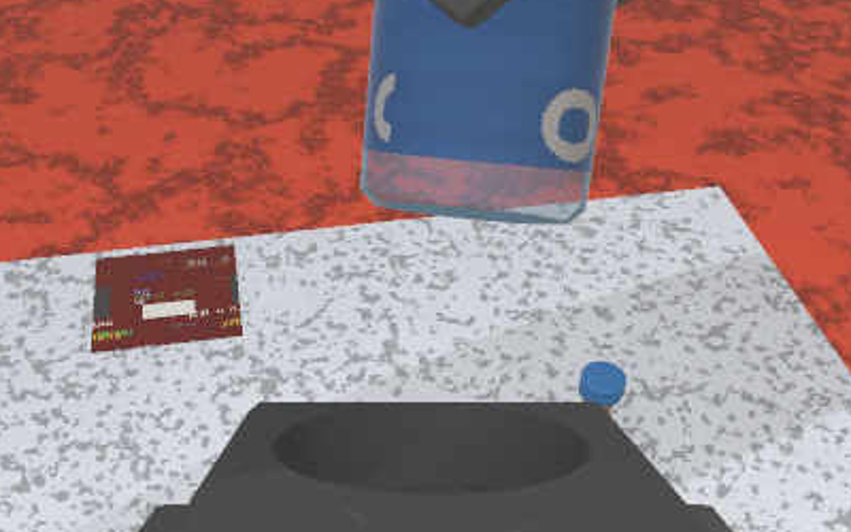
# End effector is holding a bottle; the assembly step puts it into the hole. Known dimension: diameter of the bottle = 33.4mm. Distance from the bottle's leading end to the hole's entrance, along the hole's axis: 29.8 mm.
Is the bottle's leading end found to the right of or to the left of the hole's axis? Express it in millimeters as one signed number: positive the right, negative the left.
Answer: 5.2
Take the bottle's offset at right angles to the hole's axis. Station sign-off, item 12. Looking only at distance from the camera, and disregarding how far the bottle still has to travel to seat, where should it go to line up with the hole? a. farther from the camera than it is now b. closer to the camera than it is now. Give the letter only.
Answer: b
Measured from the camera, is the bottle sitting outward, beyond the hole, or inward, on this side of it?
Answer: Outward
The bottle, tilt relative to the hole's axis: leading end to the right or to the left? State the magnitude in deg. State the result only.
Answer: left, 5°
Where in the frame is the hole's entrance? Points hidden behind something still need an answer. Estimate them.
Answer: (430, 442)
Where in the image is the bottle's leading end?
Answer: (470, 212)
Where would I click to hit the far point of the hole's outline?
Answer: (434, 404)
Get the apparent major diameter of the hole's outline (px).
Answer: 318 px
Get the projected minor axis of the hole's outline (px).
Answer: 90 px
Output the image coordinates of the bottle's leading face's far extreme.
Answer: (469, 207)
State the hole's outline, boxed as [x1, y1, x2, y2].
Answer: [272, 404, 590, 494]
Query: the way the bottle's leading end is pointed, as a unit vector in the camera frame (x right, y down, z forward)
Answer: [-0.09, 0.96, 0.26]
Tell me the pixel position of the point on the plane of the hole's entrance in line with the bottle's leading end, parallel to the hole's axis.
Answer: (467, 407)
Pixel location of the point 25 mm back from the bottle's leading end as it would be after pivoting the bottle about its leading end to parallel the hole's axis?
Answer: (473, 33)
